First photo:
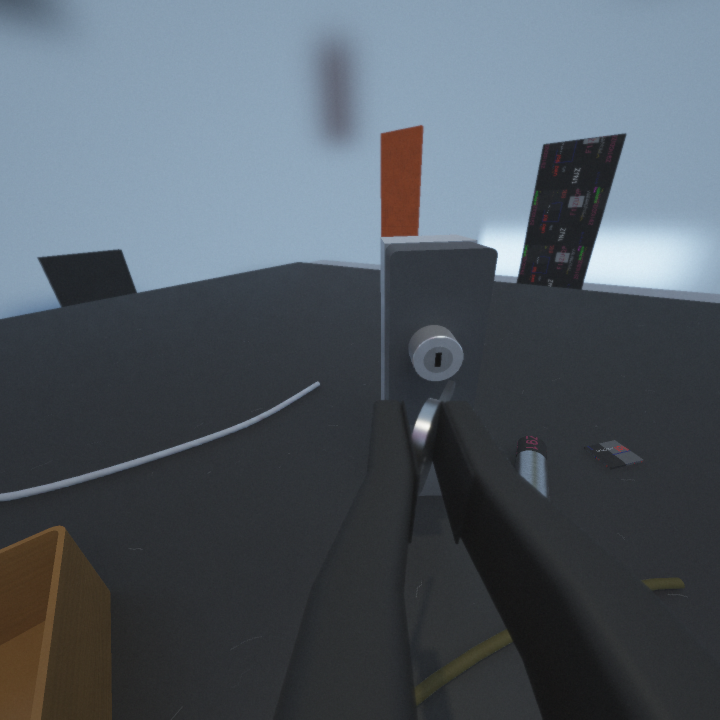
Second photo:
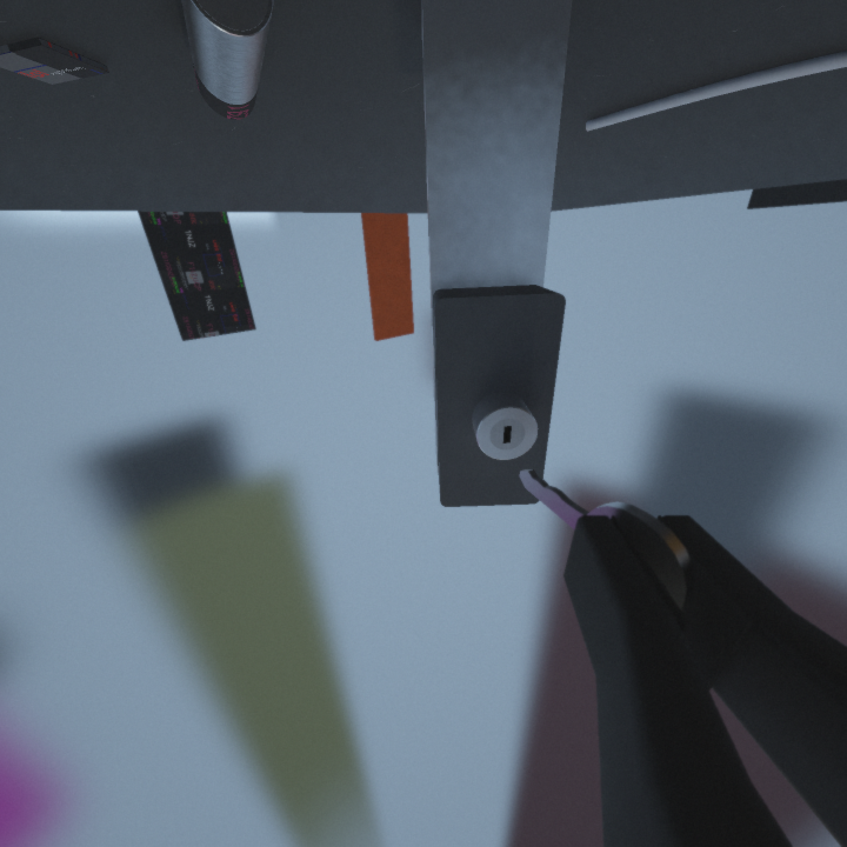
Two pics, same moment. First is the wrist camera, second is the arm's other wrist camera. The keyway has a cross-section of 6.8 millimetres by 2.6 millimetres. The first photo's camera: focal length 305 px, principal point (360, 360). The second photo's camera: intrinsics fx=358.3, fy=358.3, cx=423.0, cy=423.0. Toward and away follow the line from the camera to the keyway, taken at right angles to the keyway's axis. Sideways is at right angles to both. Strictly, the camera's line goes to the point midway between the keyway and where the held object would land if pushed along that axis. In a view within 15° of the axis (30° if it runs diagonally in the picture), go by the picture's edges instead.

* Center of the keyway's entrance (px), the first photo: (438, 359)
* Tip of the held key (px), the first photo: (452, 384)
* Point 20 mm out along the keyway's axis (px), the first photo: (450, 384)
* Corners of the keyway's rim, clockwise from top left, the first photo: (435, 352), (441, 352), (440, 367), (434, 367)
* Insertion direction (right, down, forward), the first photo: [0.01, -0.44, 0.90]
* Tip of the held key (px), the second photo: (522, 472)
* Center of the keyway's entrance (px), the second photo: (507, 434)
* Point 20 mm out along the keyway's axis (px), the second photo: (521, 466)
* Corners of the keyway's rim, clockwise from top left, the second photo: (504, 426), (511, 425), (510, 442), (503, 443)
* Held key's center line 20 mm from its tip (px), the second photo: (575, 515)
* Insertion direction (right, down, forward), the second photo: [0.00, -0.45, 0.89]
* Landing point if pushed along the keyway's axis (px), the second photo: (507, 437)
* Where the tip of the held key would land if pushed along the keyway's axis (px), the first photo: (438, 357)
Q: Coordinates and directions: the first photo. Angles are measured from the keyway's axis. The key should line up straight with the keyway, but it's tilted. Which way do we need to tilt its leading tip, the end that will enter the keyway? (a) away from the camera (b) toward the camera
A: b
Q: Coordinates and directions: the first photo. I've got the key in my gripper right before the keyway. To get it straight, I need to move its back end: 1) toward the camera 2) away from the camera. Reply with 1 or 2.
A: 2
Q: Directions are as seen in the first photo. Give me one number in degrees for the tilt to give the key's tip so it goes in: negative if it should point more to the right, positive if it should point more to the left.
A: +22°
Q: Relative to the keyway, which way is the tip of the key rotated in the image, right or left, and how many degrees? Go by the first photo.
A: Right, 22 degrees
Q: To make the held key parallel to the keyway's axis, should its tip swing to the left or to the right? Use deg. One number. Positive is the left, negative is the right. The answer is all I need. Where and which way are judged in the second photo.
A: -23
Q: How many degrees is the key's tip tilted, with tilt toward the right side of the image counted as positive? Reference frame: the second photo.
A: -23°
